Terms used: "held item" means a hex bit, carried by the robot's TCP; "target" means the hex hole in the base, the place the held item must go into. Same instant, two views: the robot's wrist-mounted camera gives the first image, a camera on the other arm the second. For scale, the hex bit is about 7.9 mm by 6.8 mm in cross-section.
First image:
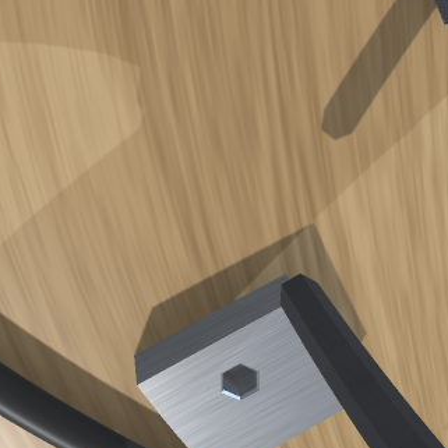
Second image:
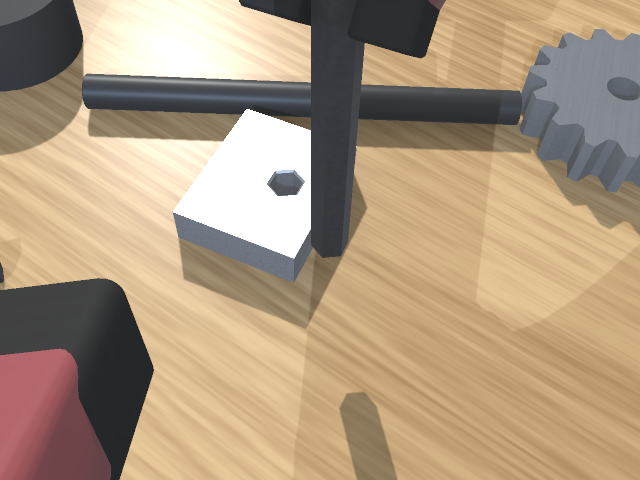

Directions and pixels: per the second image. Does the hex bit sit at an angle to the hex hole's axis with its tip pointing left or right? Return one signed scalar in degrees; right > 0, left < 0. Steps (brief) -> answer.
Tip at (329, 244)
50 mm back along its center line: (337, 66)
If it were straight, that would be at (344, 56)
The difference has a component of 7.8 px left
At about 6.59 px/mm, that's 7.8 / 6.59 = 1.2 mm
Its back end leans asin(1.2 / 50) = 1° that way, so its tip points right
=> 1
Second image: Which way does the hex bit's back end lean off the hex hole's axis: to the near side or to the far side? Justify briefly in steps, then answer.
Tip at (329, 244)
50 mm back along its center line: (337, 66)
If it were straight, that would be at (344, 56)
The difference has a component of 10.5 px to the near side
At about 4.38 px/mm, that's 10.5 / 4.38 = 2.4 mm
Its back end leans asin(2.4 / 50) = 3° that way, so its tip points to the far side
=> near side
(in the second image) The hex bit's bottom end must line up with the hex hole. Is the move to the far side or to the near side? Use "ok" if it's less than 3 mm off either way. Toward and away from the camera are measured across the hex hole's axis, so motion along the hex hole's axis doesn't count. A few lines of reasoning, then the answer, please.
The second image: tip at (329, 244), hex hole at (285, 182)
The first image: tip at (298, 292), hex hole at (240, 382)
Let g be the gap along the axis, d the offset away from the second image's camera, and s the offset to the right in the second image
s ≈ 10.4 mm
In the second image it looks -13.1 mm out along the axis: 0.65 g + 0.76 d - 0.04 s = -13.1
In the first image it looks 14.8 mm across the axis (right is positive): -0.8 d - 0.61 s = 14.8
Solving: g = 11.4 mm, d = -26.4 mm
=> far side
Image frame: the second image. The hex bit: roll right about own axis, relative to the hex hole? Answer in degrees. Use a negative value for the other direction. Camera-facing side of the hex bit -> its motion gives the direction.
0
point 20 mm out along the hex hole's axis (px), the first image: (262, 445)
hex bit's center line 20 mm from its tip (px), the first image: (336, 351)
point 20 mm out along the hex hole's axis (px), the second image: (285, 124)
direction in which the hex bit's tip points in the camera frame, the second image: [-0.01, 0.54, 0.84]
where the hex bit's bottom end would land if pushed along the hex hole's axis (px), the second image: (327, 274)
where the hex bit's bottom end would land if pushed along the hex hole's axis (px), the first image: (283, 262)
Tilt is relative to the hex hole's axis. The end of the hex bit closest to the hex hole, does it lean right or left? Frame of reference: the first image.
It leans left.
